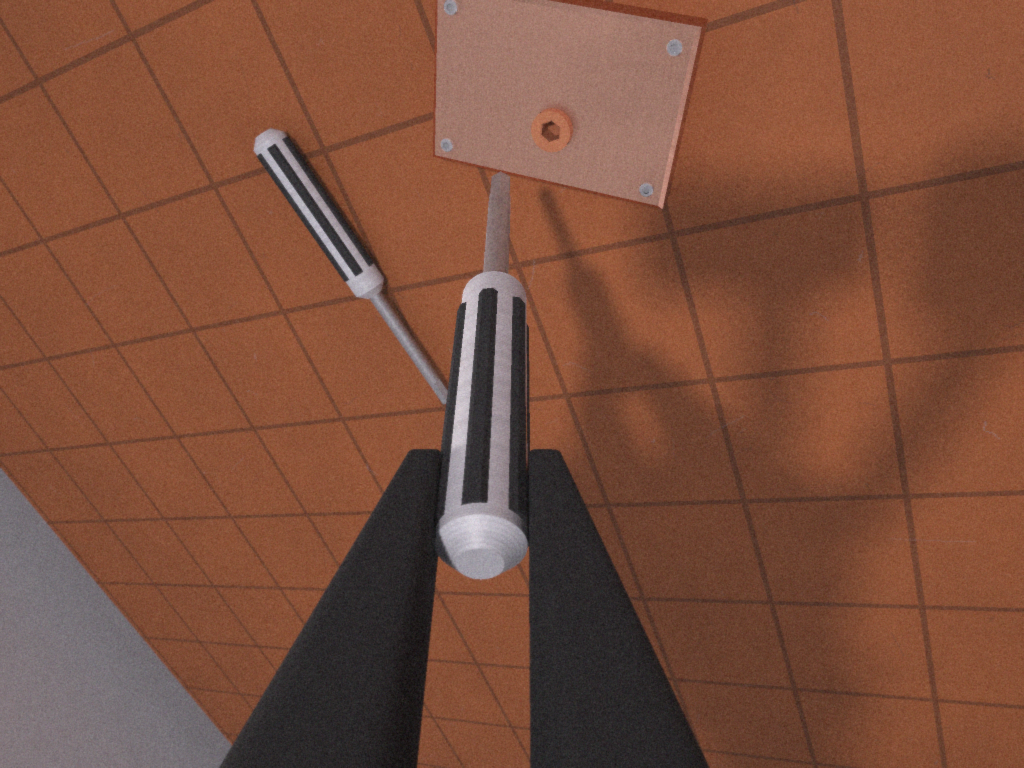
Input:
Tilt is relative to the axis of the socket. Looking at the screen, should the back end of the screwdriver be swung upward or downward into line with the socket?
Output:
upward
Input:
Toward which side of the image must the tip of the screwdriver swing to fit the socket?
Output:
Right
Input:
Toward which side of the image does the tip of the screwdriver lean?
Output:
Left
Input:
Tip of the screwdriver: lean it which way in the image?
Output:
Right
